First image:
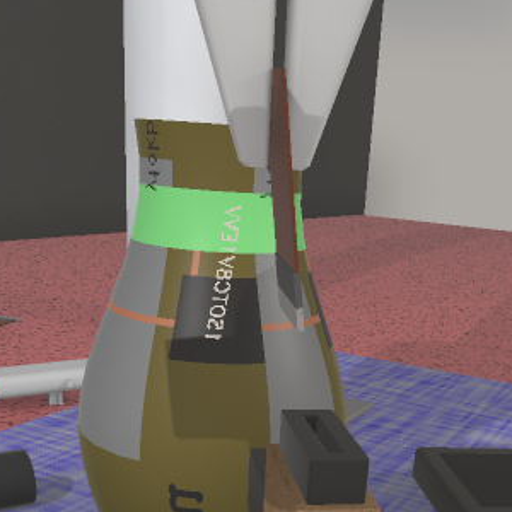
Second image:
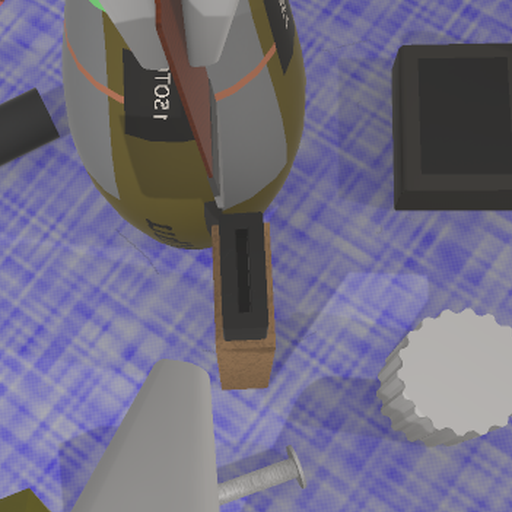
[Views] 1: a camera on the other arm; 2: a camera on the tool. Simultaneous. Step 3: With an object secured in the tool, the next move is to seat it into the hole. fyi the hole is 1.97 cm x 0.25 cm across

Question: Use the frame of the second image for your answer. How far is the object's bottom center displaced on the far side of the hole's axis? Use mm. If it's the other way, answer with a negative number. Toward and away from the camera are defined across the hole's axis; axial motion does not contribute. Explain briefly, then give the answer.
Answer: The second image: bottom at (219, 162), hole at (243, 269)
The first image: bottom at (291, 317), hole at (322, 432)
Let g be the gap along the axis, d the offset away from the second image's camera, and s the offset to the right in the second image
s ≈ -4.2 mm
In the second image it looks 19.7 mm out along the axis: 0.45 g + 0.89 d + 0.03 s = 19.7
In the first image it looks 20.4 mm out along the axis: 0.95 g + 0.31 d + 0.08 s = 20.4
Solving: g = 17.4 mm, d = 13.5 mm
Answer: 13.5
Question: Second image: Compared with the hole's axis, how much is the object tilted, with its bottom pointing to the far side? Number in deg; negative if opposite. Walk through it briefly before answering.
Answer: Bottom at (219, 162)
30 mm back along its center line: (179, 30)
If it were straight, that would be at (210, 14)
The difference has a component of 11.4 px to the near side
At about 6.34 px/mm, that's 11.4 / 6.34 = 1.8 mm
Its upper end leans asin(1.8 / 30) = 3° that way, so its bottom points to the far side
Answer: 3
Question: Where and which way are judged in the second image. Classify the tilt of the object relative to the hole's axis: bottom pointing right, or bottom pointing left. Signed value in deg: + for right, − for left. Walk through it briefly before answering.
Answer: Bottom at (219, 162)
30 mm back along its center line: (179, 30)
If it were straight, that would be at (210, 14)
The difference has a component of 31.7 px left
At about 7.32 px/mm, that's 31.7 / 7.32 = 4.3 mm
Its upper end leans asin(4.3 / 30) = 8° that way, so its bottom points right
Answer: 8
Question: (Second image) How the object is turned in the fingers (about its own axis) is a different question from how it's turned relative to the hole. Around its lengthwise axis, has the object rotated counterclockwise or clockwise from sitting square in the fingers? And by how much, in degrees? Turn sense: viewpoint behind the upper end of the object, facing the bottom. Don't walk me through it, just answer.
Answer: 0°
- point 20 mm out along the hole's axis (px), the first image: (331, 319)
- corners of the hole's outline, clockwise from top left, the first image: (303, 415), (317, 415), (342, 452), (327, 452)
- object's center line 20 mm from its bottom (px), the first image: (282, 202)
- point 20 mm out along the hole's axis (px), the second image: (243, 218)
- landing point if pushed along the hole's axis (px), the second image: (222, 214)
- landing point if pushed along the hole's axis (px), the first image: (285, 409)
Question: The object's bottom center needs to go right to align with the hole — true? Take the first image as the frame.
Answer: yes
